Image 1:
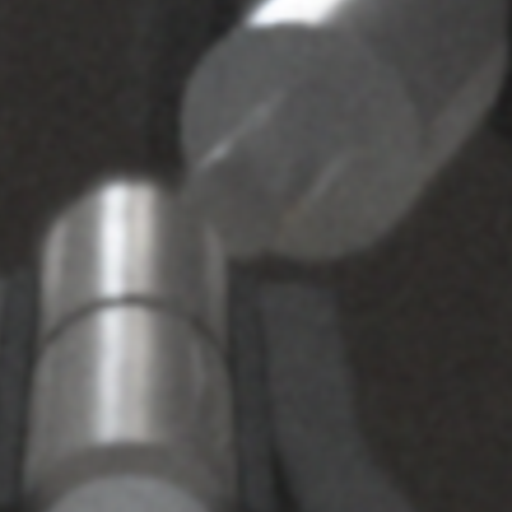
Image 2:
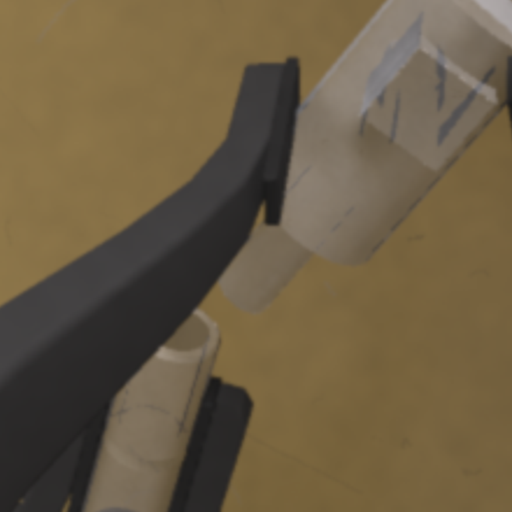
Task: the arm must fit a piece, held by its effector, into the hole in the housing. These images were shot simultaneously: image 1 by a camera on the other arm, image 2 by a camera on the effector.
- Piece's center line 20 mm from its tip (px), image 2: (349, 165)
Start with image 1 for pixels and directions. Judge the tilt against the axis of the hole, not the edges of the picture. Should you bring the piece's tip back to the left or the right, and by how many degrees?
The right, 21°
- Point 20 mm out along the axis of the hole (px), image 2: (219, 181)
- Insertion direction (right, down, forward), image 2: [-0.28, 0.90, 0.33]
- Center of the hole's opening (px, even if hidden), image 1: (134, 266)
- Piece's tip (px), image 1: (230, 209)
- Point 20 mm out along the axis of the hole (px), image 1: (136, 136)
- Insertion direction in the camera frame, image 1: [-0.02, 0.32, -0.95]
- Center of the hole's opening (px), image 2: (177, 328)
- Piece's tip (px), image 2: (241, 291)
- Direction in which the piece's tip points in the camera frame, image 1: [-0.38, 0.26, -0.89]
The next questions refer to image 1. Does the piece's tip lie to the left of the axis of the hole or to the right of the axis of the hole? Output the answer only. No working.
Right
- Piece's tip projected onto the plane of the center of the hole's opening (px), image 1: (234, 262)
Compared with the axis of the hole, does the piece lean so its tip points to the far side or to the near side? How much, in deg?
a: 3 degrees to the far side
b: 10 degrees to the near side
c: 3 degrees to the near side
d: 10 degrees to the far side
c
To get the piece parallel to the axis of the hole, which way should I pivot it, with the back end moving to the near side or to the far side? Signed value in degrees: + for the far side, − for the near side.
-3
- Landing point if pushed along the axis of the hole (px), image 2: (225, 345)
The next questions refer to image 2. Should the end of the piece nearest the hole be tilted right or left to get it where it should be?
right
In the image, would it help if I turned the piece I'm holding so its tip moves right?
Yes
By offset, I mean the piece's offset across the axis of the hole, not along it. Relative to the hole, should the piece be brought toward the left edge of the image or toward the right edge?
It should be brought toward the left edge.
